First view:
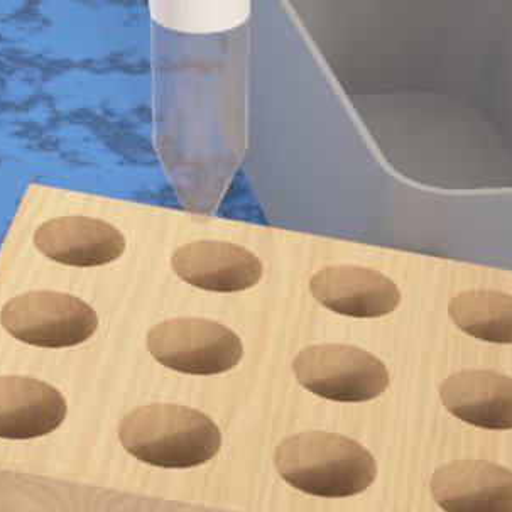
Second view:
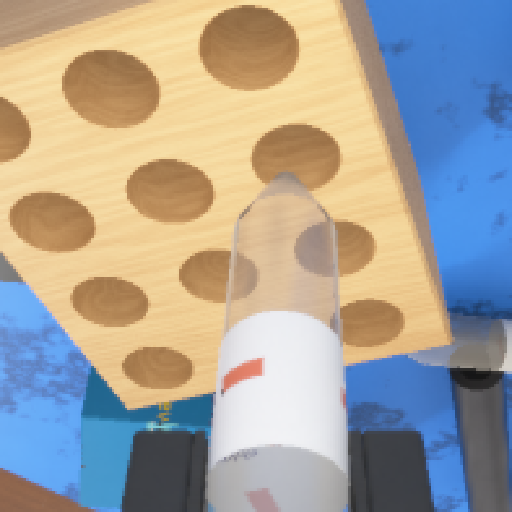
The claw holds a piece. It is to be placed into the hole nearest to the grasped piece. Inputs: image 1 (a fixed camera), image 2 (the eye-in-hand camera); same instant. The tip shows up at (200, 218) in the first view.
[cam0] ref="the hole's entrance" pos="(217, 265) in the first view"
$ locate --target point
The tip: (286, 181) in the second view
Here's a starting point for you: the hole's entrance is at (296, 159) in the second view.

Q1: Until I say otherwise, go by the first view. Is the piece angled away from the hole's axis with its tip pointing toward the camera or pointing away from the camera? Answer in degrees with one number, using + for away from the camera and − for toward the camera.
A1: -1.1
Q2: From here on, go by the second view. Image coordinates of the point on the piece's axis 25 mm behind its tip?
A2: (284, 261)
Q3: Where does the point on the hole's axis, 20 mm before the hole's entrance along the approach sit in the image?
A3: (298, 223)
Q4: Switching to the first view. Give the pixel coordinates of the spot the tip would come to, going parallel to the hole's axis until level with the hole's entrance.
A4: (194, 263)
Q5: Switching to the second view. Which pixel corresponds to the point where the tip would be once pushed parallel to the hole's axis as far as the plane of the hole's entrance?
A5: (285, 145)
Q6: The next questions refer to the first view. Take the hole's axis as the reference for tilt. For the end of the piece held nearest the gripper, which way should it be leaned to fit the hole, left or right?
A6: right
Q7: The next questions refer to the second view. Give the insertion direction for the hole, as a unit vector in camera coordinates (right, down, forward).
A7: [0.00, -0.63, 0.78]
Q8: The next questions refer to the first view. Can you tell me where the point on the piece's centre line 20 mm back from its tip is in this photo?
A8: (200, 134)
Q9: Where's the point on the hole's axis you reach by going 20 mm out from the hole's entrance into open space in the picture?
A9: (227, 186)
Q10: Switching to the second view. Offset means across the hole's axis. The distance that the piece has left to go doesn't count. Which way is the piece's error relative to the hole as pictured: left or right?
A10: Left
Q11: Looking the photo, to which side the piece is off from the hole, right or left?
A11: Left
